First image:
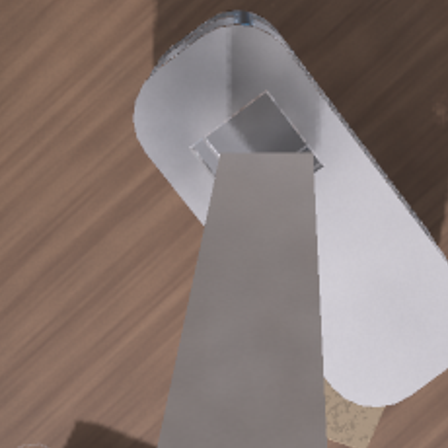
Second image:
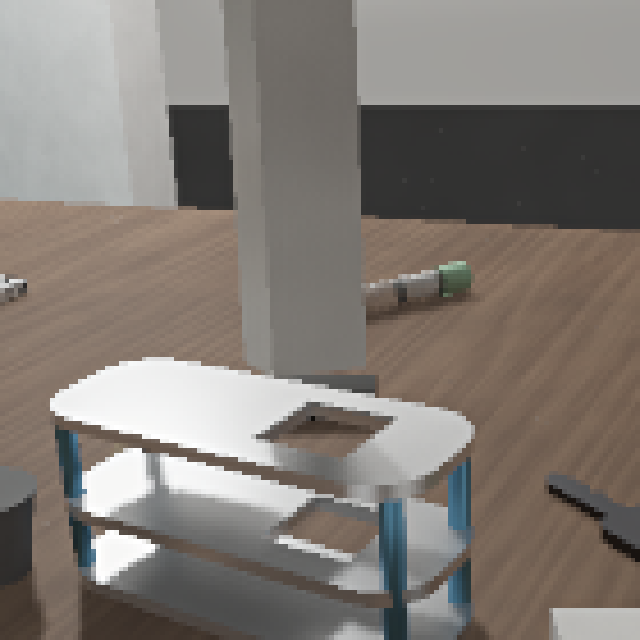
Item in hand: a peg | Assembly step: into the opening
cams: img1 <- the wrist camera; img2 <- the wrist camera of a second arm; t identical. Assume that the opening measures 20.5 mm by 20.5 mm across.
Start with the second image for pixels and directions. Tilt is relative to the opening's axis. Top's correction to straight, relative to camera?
9° toward the camera.

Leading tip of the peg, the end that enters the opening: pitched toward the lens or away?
Toward the lens

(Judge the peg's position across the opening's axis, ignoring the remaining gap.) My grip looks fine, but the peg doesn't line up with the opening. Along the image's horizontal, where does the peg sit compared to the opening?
To the left of it.

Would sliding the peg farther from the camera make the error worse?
Yes

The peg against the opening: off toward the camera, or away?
away
